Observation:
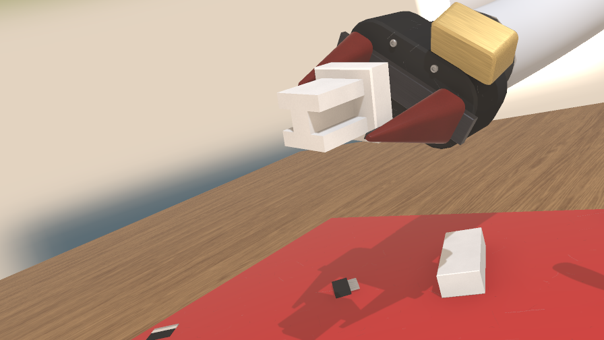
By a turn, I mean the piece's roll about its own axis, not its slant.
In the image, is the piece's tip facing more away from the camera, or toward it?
Toward
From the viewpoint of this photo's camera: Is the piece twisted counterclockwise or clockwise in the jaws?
Counterclockwise
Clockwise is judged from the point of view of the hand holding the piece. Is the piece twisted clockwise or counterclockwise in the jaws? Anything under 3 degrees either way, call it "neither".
Clockwise
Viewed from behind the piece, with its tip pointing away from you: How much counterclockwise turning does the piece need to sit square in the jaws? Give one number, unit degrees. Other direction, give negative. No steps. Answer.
30
